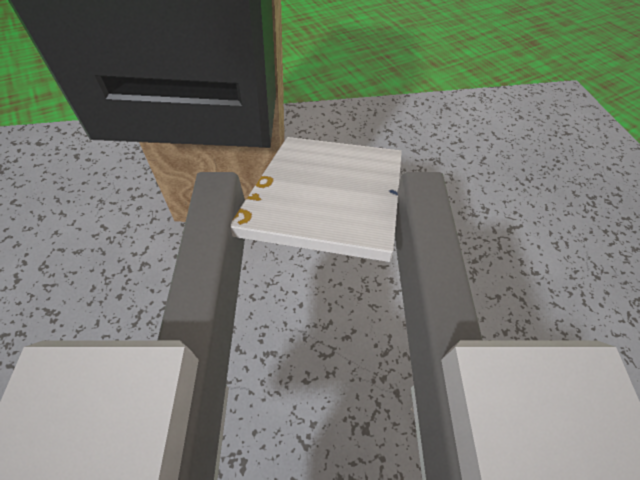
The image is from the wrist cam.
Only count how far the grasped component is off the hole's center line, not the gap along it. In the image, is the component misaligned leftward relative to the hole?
No
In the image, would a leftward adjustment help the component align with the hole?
Yes
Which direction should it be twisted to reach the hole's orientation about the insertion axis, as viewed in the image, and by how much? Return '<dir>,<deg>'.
clockwise,3
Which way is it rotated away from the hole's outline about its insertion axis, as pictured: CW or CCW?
CCW
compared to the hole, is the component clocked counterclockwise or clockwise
counterclockwise
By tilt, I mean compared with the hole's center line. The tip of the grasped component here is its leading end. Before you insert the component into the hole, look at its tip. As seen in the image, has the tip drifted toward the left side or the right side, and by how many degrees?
The right side, 16 degrees
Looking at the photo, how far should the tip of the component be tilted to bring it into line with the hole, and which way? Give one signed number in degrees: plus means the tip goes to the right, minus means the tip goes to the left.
-16°
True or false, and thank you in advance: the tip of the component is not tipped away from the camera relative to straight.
False
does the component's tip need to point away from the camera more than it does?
no
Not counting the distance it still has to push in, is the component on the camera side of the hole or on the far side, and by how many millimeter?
On the far side, 0.9 mm.
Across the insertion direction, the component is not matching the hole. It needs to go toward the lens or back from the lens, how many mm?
Toward the lens, 0.9 mm.
